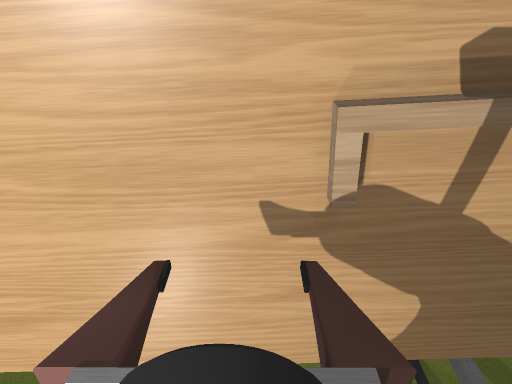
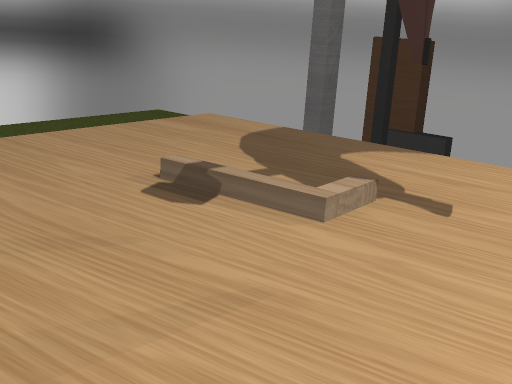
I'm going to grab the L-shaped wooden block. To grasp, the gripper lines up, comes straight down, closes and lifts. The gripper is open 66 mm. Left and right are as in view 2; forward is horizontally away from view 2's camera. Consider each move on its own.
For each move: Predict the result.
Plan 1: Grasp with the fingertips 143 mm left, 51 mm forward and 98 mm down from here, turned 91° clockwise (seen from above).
It's held firmly, and lifts cleanly.
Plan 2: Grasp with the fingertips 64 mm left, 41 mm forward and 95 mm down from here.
It's held firmly, and lifts cleanly.
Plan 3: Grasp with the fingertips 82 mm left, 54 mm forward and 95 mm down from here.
It's held firmly, and lifts cleanly.
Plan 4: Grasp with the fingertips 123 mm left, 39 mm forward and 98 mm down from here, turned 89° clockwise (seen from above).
It's held firmly, and lifts cleanly.
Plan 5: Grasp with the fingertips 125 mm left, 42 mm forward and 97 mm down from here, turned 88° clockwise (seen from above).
It's held firmly, and lifts cleanly.
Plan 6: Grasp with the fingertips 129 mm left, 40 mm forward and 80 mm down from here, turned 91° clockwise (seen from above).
The fingers miss it, and close on air.
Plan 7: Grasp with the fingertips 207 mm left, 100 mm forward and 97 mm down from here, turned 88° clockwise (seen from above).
The fingers miss it, and close on air.
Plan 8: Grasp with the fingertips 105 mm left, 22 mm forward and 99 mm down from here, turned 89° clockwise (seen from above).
It's held firmly, and lifts cleanly.
